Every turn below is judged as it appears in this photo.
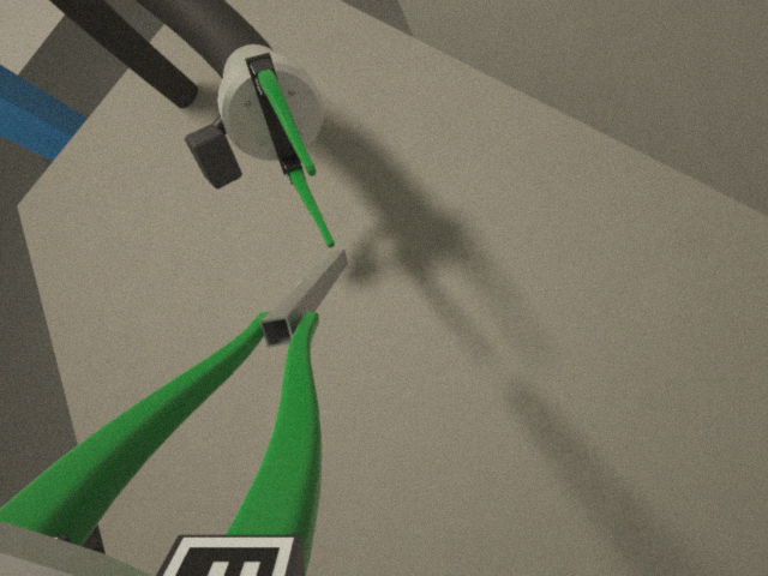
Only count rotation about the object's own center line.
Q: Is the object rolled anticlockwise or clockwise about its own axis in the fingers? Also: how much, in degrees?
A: anticlockwise, 12 degrees
